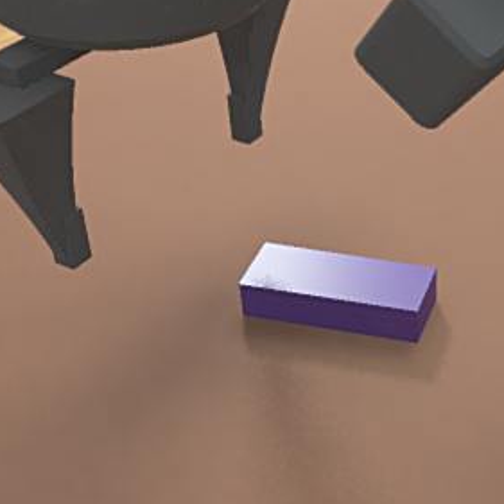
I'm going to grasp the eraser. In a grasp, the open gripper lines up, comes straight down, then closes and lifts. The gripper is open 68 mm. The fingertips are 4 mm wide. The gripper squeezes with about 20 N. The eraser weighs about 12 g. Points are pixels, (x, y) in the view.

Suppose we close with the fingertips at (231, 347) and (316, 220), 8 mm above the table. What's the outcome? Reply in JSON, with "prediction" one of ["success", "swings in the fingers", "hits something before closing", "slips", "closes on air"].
{"prediction": "success"}
